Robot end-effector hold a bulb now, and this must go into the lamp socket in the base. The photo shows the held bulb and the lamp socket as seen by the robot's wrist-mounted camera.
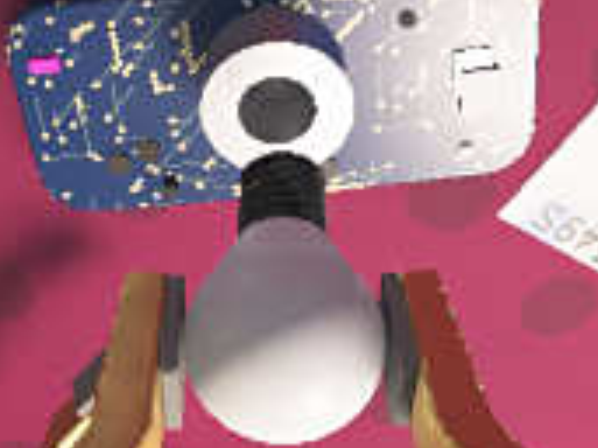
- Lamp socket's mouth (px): [277, 111]
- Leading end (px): [282, 177]
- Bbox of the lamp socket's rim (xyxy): [236, 75, 317, 145]
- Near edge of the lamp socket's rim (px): [275, 76]
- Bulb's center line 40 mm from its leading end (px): [284, 400]
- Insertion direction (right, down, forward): [-0.06, -0.47, 0.88]
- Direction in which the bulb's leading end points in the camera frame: [-0.02, -0.65, 0.76]
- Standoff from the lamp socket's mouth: 24.0 mm
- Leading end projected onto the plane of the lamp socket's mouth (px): [277, 101]
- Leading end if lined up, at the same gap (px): [282, 188]
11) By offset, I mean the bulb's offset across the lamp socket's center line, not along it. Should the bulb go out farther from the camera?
Yes
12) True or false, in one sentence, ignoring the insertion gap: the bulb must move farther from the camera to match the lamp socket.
True, it must move farther from the camera.
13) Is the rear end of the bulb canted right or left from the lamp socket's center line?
Left
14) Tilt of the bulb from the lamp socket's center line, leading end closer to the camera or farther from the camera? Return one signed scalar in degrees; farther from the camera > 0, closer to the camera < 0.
-13
